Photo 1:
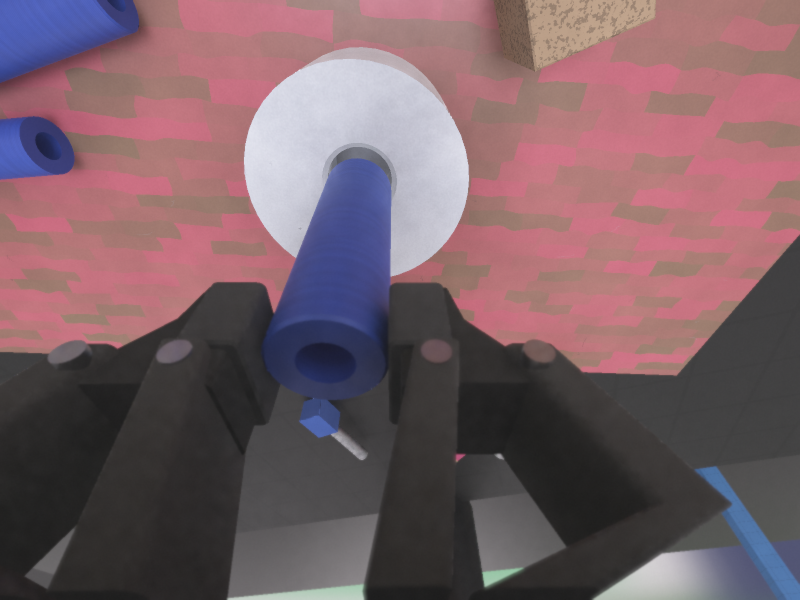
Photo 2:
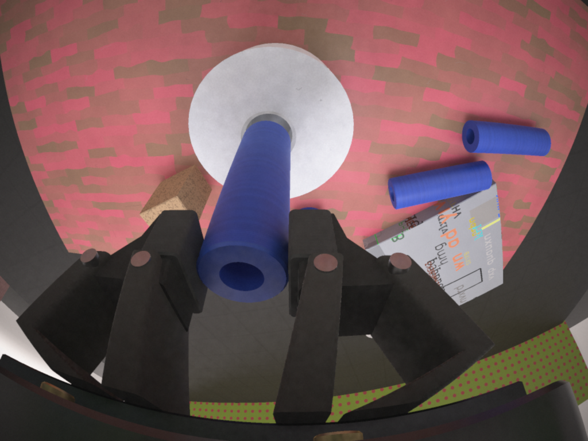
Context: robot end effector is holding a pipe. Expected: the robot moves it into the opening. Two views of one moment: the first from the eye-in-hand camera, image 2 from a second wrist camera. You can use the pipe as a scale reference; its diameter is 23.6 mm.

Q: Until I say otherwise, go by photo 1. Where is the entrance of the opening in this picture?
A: (359, 182)
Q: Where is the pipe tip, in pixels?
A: (358, 191)
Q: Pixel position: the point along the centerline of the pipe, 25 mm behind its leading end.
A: (352, 223)
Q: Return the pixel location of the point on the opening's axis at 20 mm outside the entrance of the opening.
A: (355, 204)
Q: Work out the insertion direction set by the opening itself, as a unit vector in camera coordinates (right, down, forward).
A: [-0.01, -0.63, 0.77]
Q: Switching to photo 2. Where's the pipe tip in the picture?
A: (266, 143)
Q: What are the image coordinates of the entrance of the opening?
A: (268, 137)
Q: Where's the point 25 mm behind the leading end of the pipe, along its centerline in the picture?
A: (261, 167)
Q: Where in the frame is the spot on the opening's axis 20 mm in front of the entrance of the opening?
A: (264, 153)
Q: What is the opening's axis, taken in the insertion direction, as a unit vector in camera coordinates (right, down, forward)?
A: [-0.01, -0.63, 0.77]
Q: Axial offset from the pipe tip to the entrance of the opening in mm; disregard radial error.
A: 9 mm
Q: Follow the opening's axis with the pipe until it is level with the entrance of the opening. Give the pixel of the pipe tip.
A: (267, 137)
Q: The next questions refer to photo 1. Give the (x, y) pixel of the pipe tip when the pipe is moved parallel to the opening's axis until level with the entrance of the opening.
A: (360, 182)
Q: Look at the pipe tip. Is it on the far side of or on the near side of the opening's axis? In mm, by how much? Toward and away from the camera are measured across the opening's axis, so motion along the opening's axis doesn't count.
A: 0 mm
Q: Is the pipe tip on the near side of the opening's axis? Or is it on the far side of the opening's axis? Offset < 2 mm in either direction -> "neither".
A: neither
